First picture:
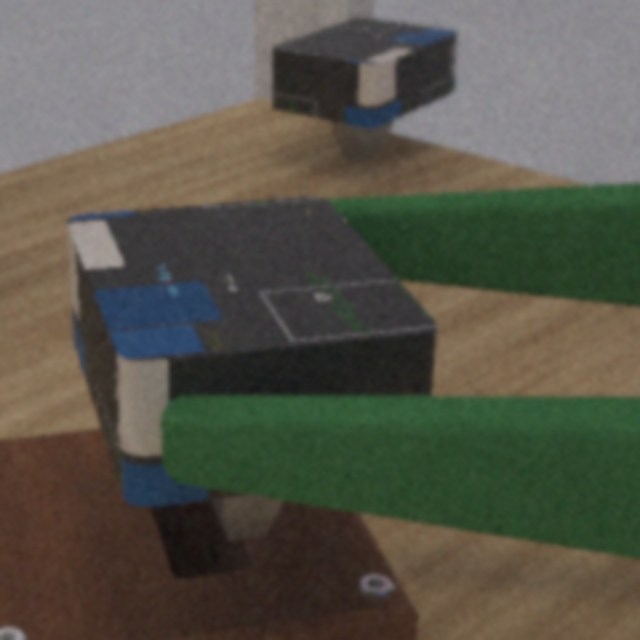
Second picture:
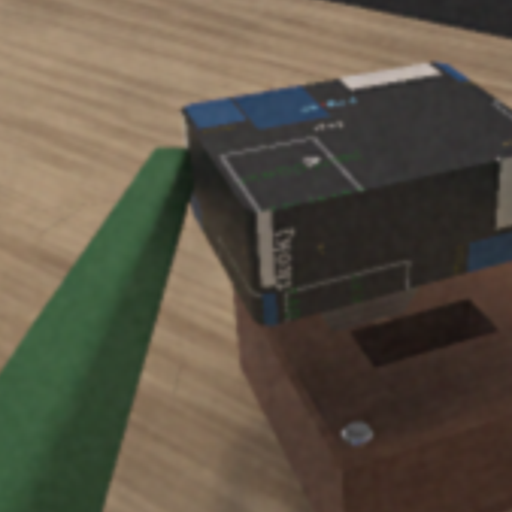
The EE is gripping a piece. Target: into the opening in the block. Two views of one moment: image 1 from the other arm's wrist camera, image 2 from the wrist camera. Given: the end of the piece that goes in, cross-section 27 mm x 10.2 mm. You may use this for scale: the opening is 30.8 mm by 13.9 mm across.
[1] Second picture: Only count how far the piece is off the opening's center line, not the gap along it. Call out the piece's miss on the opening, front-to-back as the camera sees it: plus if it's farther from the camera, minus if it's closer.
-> -10.3 mm
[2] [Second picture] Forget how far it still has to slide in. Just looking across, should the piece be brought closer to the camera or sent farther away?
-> farther away
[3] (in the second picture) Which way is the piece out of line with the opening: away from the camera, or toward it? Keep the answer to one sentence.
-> It is out of line toward the camera.
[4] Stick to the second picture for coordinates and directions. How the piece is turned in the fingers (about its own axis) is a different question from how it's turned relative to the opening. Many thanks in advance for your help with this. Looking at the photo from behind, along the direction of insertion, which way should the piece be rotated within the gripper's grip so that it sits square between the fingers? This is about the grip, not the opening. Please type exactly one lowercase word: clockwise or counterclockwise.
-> clockwise
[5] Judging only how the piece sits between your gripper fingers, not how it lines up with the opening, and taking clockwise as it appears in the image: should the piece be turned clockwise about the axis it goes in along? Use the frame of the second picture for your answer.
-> Yes
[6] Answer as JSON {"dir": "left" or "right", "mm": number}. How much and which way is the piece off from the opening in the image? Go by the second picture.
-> {"dir": "left", "mm": 13.2}
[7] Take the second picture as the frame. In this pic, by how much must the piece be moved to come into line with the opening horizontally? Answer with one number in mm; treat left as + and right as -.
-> -13.2 mm
